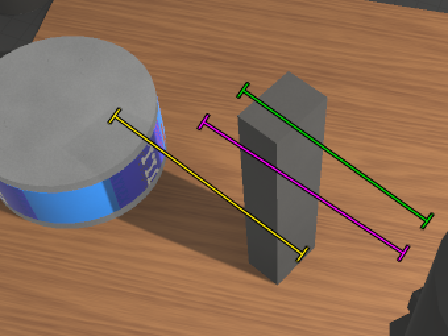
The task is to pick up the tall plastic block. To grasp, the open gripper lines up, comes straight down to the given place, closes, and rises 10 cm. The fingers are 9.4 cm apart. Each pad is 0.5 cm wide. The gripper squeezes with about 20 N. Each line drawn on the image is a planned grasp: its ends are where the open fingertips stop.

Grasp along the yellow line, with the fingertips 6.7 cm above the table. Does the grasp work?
No.
